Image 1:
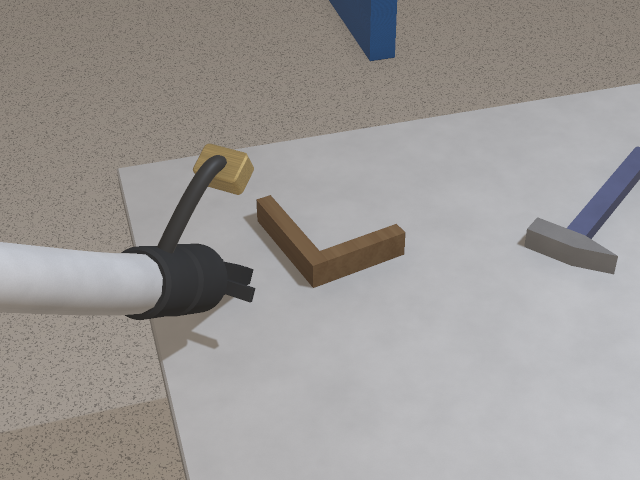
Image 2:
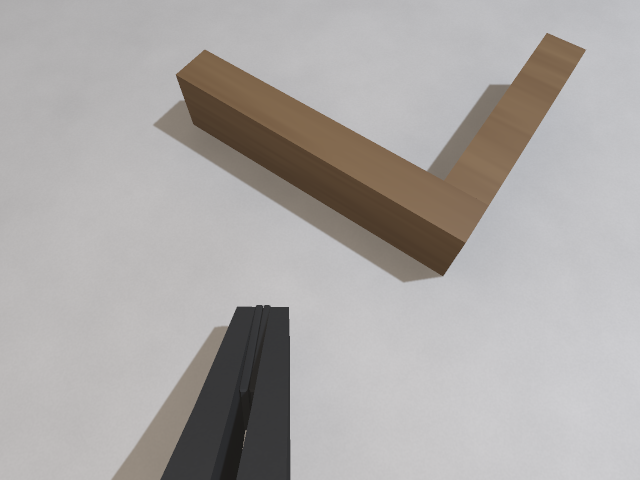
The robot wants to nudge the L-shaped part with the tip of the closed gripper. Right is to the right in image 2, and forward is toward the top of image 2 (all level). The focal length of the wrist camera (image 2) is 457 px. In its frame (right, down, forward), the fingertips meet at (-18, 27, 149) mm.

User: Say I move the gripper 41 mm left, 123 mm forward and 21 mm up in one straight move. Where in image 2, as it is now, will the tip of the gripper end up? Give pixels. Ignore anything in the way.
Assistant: (174, 10)

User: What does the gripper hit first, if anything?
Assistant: The L-shaped part
